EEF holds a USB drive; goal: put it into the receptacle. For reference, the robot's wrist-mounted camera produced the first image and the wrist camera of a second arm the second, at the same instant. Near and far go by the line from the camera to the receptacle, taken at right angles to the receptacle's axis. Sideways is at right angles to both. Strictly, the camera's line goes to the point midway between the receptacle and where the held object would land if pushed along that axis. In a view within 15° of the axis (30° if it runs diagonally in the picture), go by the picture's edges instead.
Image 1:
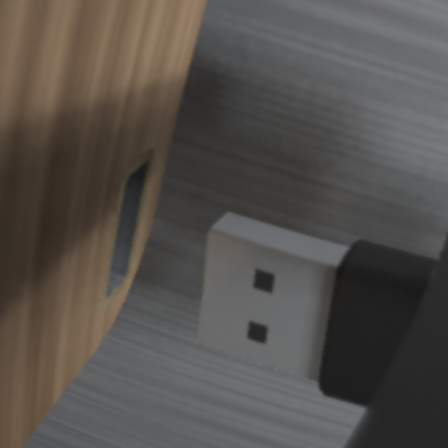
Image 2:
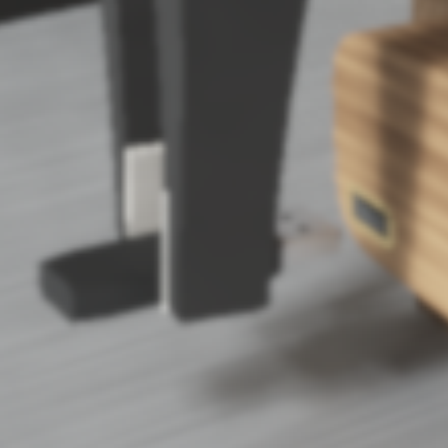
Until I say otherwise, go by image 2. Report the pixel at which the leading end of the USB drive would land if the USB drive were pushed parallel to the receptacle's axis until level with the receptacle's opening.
[364, 217]
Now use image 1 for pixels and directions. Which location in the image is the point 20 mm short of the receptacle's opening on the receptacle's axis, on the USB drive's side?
[334, 310]
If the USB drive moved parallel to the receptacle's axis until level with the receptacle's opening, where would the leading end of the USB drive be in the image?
[127, 243]
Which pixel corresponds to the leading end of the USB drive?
[210, 277]
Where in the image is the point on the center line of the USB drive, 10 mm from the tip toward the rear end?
[314, 310]
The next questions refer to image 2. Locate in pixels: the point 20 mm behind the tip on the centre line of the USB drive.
[220, 252]
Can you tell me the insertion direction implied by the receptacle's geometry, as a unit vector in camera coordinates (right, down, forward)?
[0.89, -0.27, 0.37]
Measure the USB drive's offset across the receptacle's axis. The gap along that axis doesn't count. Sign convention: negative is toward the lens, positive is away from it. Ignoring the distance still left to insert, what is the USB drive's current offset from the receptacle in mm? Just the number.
2
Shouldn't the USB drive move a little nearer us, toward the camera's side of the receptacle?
Yes
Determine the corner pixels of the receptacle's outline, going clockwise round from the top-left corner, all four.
[351, 188], [388, 214], [389, 242], [352, 216]
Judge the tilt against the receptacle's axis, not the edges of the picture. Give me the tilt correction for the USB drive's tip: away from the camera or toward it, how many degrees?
Toward the camera, 8°
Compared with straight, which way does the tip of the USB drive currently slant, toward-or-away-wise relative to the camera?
Away from the camera
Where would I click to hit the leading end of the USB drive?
[321, 228]
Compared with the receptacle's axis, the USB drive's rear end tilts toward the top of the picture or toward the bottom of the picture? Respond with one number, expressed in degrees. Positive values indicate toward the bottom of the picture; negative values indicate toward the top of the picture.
-1
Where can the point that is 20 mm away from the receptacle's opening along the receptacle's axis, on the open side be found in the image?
[265, 242]
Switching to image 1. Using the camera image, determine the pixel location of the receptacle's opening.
[125, 230]
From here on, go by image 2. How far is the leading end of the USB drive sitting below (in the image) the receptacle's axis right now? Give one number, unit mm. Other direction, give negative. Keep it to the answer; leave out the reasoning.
0
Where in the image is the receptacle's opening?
[369, 215]
